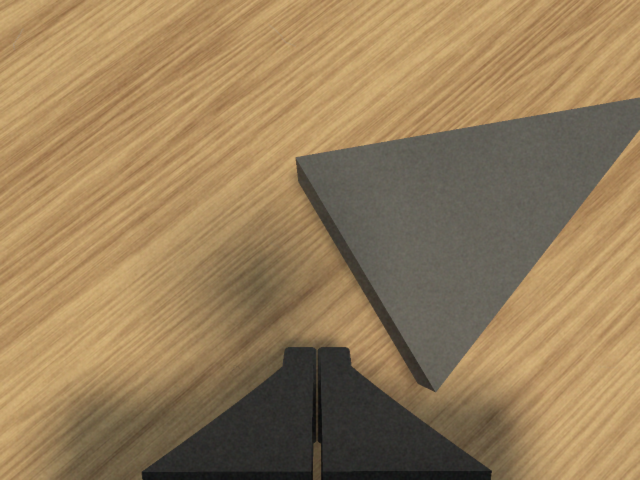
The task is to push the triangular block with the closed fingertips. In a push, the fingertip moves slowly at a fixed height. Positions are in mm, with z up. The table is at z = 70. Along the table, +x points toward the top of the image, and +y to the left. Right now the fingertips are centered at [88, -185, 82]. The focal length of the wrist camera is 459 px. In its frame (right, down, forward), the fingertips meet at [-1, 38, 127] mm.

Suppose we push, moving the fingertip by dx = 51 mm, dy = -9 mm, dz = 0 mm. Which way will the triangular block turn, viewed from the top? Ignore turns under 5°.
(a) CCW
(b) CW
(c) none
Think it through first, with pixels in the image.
The push goes from [317, 376] to [347, 198].
In the image, it goes mostly up.
The center of mass is at [458, 216].
The push's line passes left of the center of mass.
Pushing up, left of the center of mass, turns it clockwise.
Answer: b

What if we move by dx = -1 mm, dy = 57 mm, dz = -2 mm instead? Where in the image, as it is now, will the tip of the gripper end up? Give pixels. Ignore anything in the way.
[112, 378]

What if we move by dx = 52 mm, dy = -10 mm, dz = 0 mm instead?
[350, 196]

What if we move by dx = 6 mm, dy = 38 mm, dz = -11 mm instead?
[190, 352]

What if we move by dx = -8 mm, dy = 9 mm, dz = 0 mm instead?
[282, 407]

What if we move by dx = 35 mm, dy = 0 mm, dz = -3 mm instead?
[317, 254]

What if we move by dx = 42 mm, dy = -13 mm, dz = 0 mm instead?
[361, 227]
